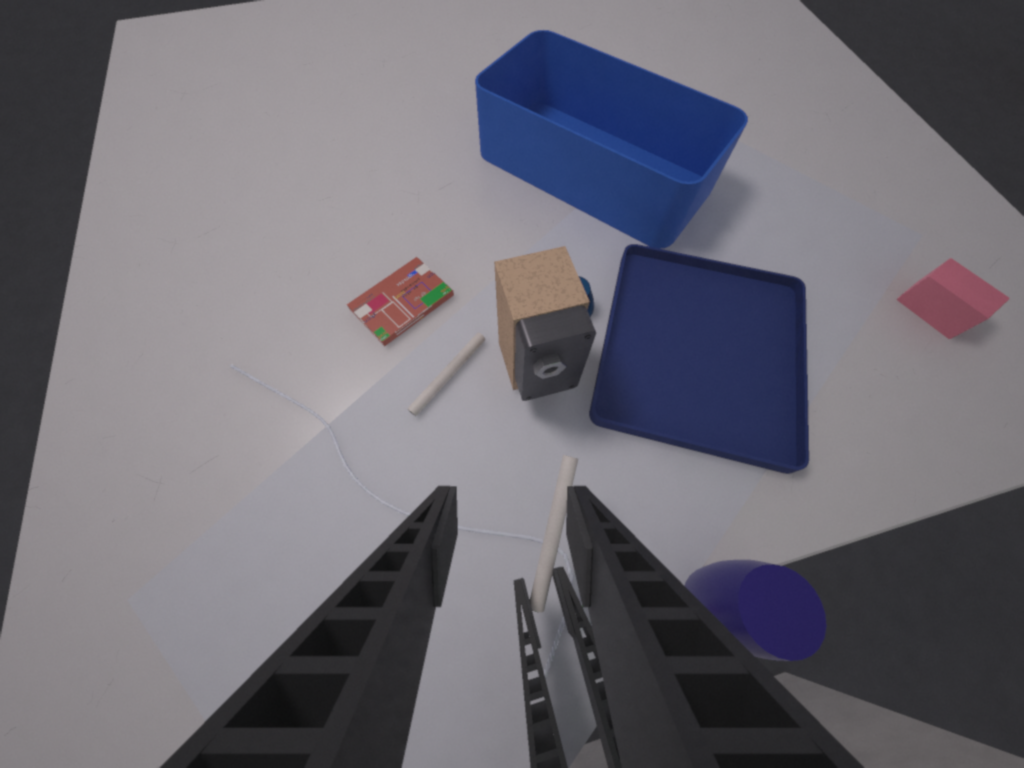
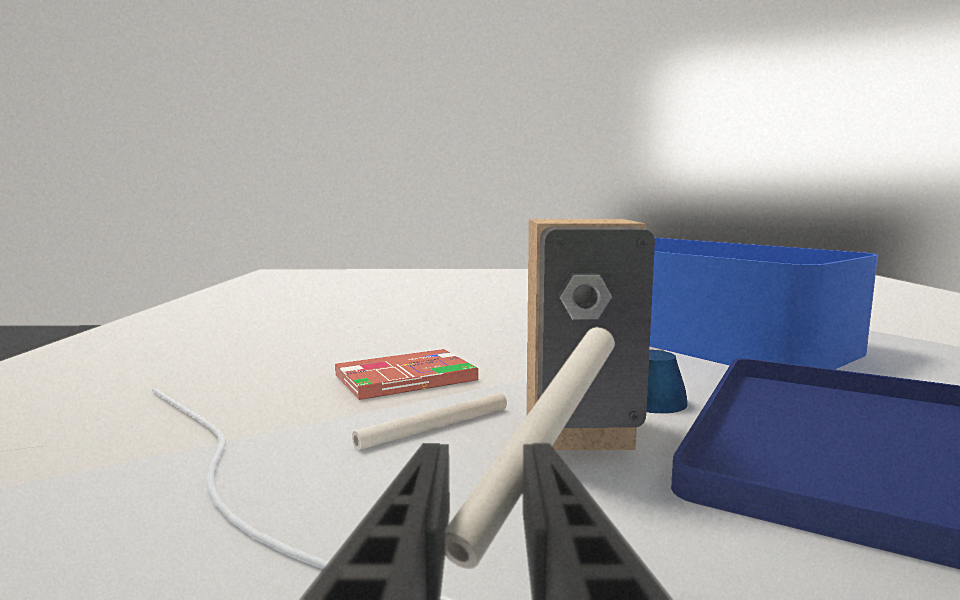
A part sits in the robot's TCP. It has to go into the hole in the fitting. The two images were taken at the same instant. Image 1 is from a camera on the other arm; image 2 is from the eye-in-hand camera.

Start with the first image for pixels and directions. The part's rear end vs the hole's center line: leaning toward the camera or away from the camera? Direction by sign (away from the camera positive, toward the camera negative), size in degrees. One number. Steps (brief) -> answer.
If it were straight, the part would be seen about 78° from end-on
It's seen about 91° from end-on
Its rear end leans 91 - 78 = 13° away from the camera, so its tip points toward the camera
Final answer: +13
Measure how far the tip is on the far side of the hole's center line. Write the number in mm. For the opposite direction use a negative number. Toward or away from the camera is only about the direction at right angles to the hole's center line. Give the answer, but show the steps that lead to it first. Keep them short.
The first image: tip at (570, 456), hole at (551, 370)
The second image: tip at (600, 340), hole at (586, 297)
Let g be the gap along the axis, d the offset away from the first image's camera, and s the offset to the right in the first image
s ≈ -6.1 mm
In the first image it looks 51.9 mm out along the axis: 0.92 g + 0.39 d = 51.9
In the second image it looks 12.6 mm out along the axis: 0.25 g + 0.81 d + 0.53 s = 12.6
Solving: g = 55.4 mm, d = 2.5 mm
Final answer: +2.5
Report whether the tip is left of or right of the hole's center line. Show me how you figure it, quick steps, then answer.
Tip at (570, 456), hole at (551, 370)
Gap along the axis ≈ 55.3 mm
Pushed straight in, it lands at (542, 375)
Its miss has a component of 9.5 px left
Scale that way ≈ 1.56 px/mm
Offset = 9.5 / 1.56 = 6.1 mm
Final answer: Left
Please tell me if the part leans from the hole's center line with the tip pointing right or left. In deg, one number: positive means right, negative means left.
+32
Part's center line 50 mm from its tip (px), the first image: (551, 541)
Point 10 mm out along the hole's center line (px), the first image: (556, 384)
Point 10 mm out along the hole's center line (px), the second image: (590, 302)
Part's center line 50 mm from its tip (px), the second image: (534, 437)
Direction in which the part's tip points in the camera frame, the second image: [0.47, -0.43, 0.77]
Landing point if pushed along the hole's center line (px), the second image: (572, 307)
